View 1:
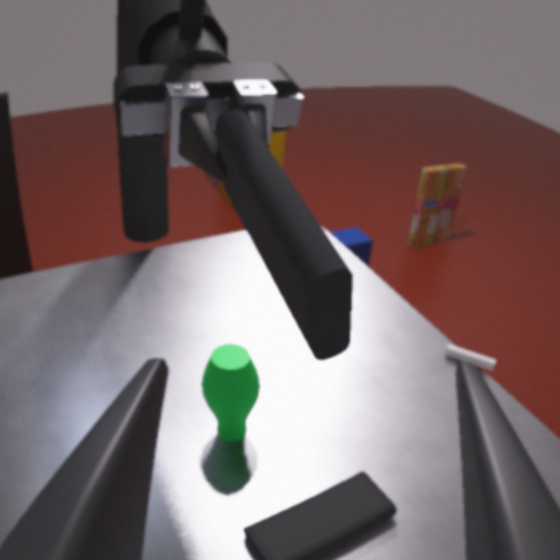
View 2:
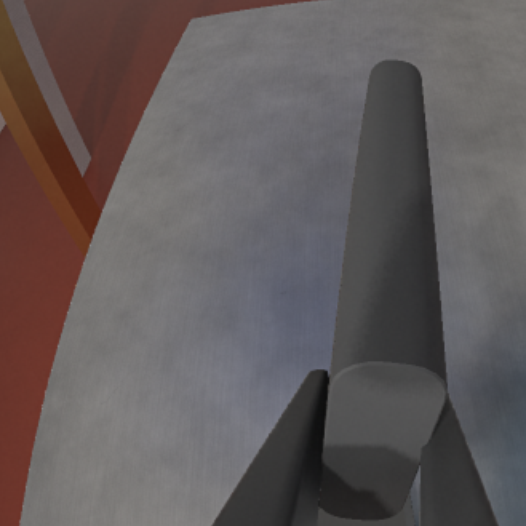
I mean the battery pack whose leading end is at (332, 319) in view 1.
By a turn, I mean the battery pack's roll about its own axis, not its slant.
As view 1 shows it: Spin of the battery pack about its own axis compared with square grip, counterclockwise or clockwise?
counterclockwise

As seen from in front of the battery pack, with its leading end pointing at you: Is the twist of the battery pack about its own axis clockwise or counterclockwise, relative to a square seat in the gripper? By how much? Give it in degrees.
counterclockwise, 11.8°
